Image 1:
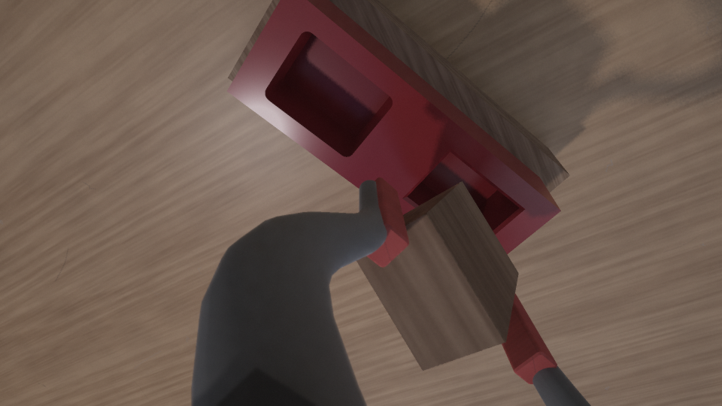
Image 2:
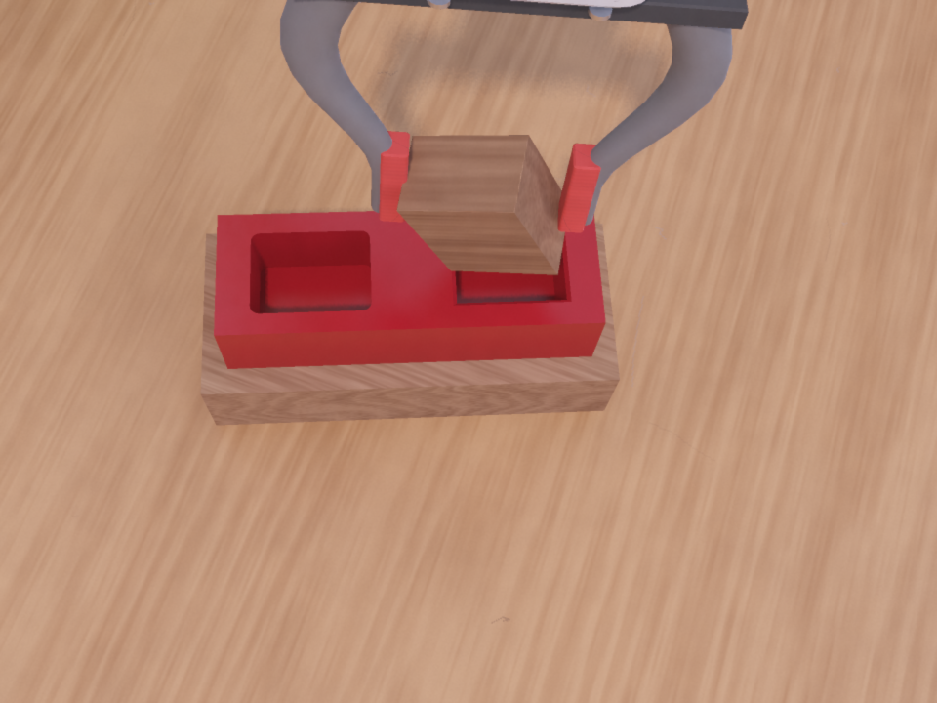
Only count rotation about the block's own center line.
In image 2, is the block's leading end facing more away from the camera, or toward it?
away

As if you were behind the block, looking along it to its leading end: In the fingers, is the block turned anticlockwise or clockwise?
clockwise

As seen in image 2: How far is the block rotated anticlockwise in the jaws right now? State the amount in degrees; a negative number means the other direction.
-9

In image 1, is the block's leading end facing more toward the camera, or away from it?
away
